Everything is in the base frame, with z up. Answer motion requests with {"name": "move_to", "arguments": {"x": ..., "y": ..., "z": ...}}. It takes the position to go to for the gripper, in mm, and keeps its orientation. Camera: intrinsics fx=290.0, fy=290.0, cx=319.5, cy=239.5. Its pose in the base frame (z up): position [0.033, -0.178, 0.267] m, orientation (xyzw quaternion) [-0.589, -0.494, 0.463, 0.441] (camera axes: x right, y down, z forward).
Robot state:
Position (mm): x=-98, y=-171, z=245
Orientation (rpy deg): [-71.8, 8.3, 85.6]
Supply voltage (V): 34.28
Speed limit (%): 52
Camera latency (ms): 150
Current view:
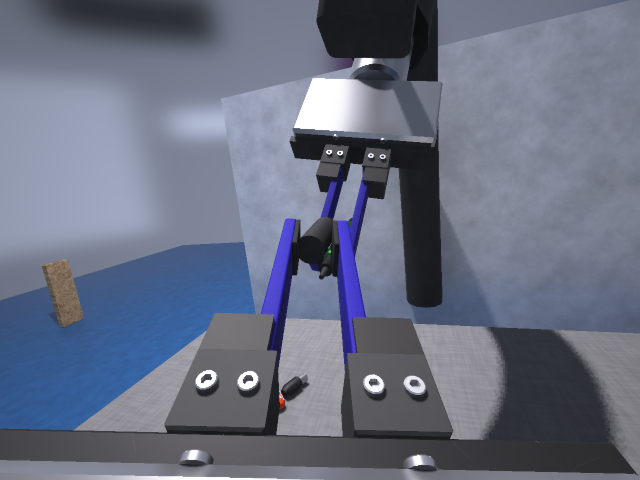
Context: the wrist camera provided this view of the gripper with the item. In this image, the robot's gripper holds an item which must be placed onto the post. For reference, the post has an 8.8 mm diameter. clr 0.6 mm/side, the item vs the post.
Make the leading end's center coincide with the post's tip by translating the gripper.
{"name": "move_to", "arguments": {"x": -103, "y": -176, "z": 218}}
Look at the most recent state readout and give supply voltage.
34.28 V
